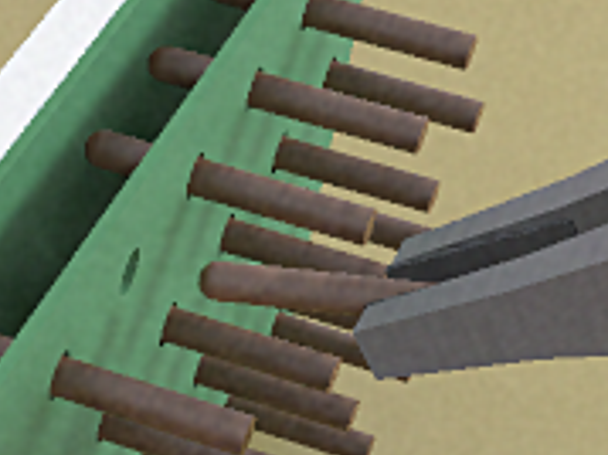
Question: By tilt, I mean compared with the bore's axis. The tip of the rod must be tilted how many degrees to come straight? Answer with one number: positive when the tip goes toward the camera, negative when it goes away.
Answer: -12°
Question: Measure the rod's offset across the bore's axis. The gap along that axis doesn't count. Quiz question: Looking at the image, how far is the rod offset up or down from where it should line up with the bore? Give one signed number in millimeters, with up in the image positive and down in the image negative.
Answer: +1.7 mm
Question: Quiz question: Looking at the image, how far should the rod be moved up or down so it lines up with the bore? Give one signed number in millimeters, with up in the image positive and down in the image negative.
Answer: -1.7 mm
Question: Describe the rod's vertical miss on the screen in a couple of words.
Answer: Too far up
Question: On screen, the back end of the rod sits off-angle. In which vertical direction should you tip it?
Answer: Down
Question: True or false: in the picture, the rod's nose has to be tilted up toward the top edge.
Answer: True
